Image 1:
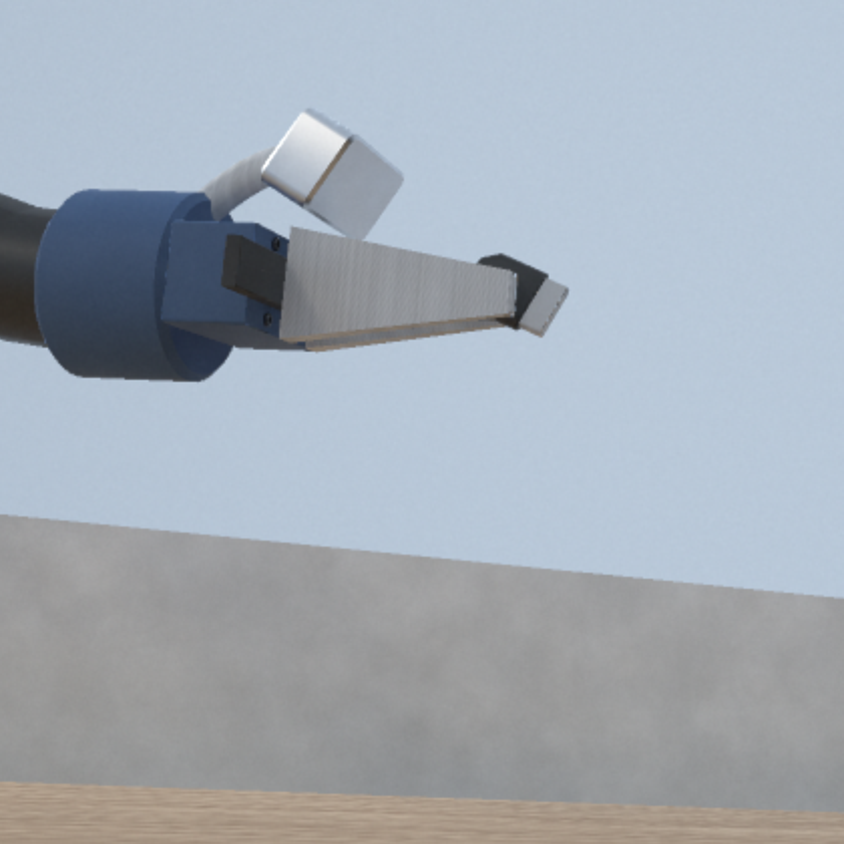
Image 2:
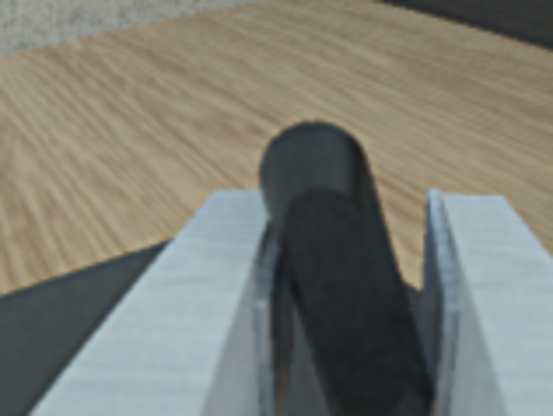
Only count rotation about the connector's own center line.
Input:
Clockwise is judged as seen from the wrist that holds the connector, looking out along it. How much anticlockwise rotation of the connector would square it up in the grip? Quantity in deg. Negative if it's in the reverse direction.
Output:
-17
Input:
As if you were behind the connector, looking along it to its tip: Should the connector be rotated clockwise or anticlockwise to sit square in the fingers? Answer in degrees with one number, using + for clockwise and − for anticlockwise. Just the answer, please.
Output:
+17
